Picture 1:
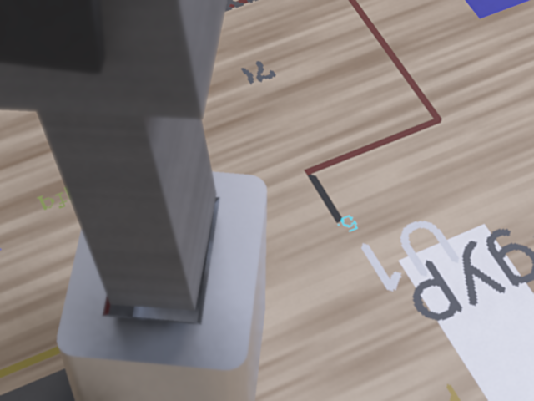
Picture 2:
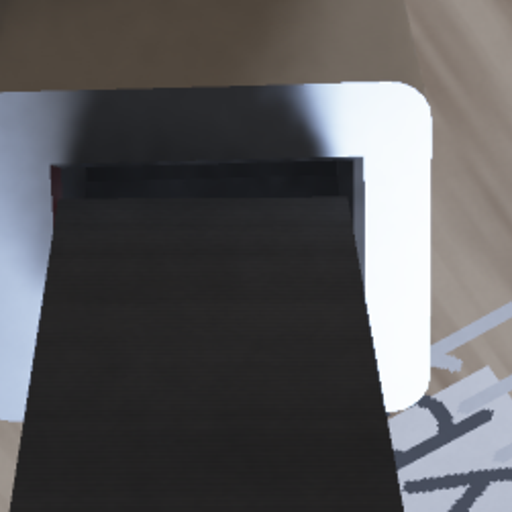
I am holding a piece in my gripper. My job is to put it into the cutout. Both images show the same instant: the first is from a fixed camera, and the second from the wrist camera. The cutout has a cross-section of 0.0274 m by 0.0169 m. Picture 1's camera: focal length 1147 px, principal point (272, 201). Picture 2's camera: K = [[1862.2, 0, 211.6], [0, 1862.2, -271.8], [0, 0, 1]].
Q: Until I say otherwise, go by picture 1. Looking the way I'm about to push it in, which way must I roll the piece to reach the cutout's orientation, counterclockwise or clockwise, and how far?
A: Counterclockwise, 2°.
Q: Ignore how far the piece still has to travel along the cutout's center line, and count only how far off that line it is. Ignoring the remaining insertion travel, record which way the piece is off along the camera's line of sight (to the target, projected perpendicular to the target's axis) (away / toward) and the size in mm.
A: Toward, 0.8 mm
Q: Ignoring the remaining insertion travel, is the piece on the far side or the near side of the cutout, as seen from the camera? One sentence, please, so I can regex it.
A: It is on the near side.
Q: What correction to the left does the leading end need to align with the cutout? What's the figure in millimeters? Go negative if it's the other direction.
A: +0.6
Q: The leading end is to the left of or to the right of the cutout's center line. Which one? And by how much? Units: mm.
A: Right, 0.6 mm
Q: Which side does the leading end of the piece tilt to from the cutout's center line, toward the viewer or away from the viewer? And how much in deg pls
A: Toward, 2°
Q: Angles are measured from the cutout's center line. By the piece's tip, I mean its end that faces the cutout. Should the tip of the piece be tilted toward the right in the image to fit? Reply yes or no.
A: no
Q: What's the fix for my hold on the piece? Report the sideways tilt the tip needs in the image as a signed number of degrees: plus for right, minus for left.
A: -5°
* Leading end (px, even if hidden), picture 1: (165, 250)
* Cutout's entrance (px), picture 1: (163, 254)
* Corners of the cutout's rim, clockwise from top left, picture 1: (131, 193), (214, 200), (197, 320), (107, 312)
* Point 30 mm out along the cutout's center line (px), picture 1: (151, 163)
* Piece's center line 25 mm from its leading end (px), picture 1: (143, 172)
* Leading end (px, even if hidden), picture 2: (203, 273)
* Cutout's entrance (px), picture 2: (209, 248)
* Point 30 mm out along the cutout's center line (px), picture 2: (210, 462)
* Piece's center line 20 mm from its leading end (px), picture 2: (204, 392)
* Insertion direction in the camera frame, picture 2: [0.00, -0.30, 0.96]
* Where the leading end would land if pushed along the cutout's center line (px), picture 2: (203, 256)
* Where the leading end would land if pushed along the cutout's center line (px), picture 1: (166, 257)
